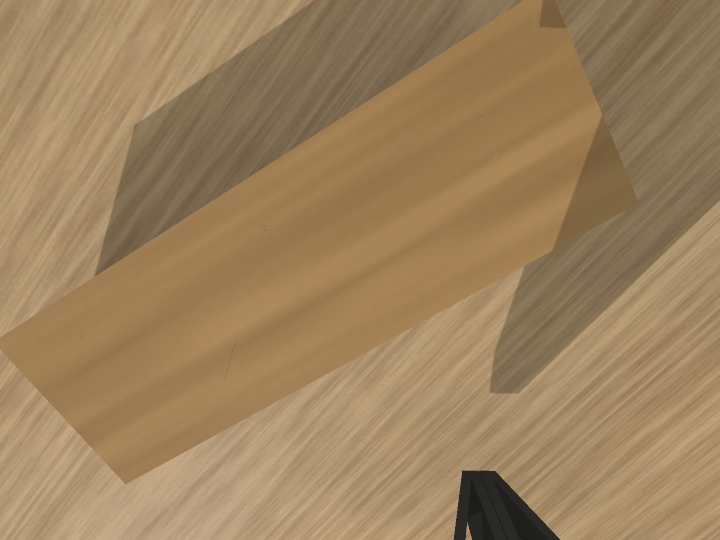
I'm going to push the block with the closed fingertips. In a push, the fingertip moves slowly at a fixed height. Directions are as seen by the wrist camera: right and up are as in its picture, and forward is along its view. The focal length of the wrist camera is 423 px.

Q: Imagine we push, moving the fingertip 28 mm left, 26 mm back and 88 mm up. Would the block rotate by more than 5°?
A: Yes.
